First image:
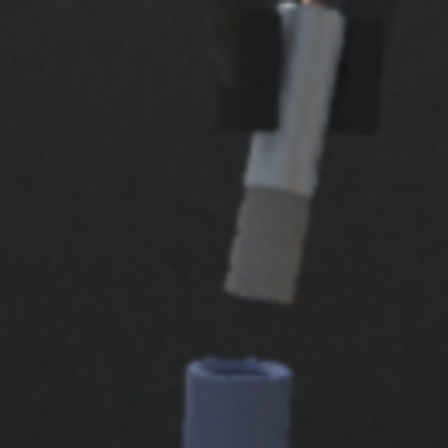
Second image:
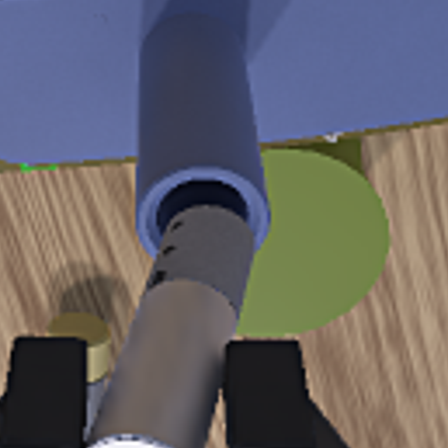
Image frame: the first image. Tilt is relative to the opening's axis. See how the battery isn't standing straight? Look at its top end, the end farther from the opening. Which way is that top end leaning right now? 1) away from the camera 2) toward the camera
1
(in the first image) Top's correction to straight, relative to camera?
7° toward the camera.
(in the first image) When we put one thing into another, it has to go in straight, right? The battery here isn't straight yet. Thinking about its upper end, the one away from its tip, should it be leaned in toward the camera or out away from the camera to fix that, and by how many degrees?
In toward the camera, 7 degrees.
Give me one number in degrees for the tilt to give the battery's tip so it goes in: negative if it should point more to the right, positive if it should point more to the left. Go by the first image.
-8°
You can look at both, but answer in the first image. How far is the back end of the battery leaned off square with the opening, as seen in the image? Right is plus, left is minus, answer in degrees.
8°
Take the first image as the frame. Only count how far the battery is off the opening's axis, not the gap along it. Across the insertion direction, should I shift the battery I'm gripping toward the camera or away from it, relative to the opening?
I should shift it away from the camera.
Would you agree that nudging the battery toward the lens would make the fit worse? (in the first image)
Yes
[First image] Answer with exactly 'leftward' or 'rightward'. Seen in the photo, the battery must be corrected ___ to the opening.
leftward
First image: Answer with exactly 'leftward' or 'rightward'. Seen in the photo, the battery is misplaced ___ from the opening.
rightward
